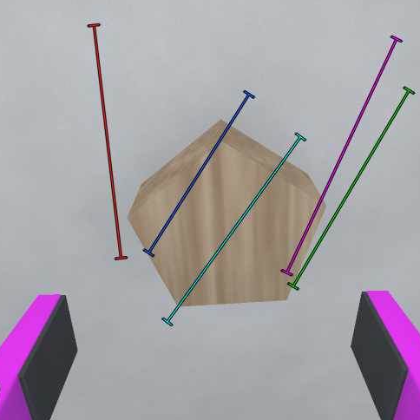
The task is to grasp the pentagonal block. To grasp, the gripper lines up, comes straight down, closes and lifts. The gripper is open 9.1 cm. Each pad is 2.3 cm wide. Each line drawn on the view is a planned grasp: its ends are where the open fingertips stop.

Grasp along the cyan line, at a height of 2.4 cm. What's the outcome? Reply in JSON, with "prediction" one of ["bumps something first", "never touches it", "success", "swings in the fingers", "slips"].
{"prediction": "success"}
